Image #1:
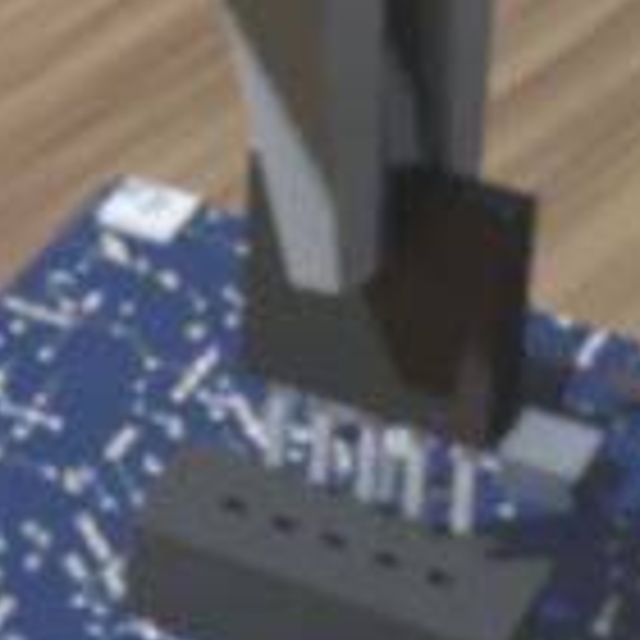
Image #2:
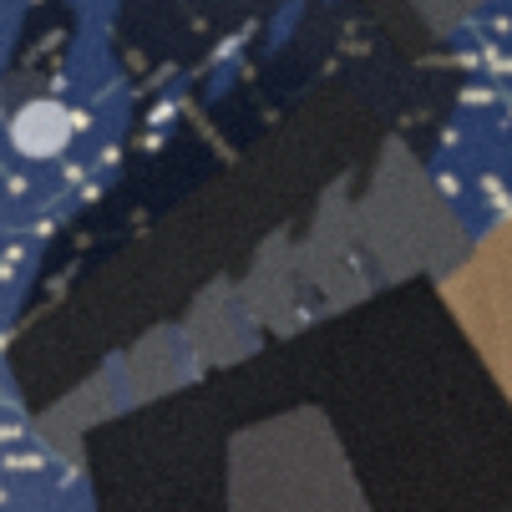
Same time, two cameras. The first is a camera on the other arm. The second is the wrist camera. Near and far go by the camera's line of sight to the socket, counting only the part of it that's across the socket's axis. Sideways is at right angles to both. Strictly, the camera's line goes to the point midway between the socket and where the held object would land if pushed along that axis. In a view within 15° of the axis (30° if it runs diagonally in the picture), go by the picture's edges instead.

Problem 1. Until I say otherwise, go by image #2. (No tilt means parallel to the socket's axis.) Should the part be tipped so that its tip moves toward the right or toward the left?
Its tip should move toward the left.
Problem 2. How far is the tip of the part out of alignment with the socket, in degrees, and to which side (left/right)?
7 degrees, right
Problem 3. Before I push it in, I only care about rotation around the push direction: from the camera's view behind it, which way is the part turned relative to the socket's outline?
Clockwise
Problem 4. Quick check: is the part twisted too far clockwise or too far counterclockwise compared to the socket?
clockwise
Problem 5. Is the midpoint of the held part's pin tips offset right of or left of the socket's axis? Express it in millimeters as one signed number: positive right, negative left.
-0.2
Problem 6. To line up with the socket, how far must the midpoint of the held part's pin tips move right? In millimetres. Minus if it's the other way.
+0.2
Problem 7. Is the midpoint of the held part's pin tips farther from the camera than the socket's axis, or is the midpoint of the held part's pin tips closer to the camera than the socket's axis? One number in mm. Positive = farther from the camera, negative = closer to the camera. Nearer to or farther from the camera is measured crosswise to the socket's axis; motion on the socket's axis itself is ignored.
-6.1
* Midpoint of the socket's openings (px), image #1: [338, 540]
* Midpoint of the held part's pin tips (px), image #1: [368, 494]
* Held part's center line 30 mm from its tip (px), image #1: [388, 207]
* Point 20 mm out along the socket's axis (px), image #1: [369, 364]
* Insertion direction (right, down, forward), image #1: [-0.03, 0.85, 0.52]
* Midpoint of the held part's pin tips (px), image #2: [236, 304]
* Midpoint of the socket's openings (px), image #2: [263, 340]
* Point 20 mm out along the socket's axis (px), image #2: [369, 492]
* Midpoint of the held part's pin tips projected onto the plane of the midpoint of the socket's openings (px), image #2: [228, 294]
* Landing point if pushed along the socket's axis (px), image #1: [365, 508]
